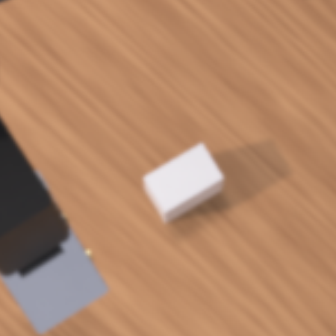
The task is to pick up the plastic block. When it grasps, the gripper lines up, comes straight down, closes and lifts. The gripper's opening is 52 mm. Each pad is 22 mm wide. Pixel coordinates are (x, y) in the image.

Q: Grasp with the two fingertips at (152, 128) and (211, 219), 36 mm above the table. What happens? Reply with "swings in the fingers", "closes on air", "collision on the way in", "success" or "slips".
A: closes on air
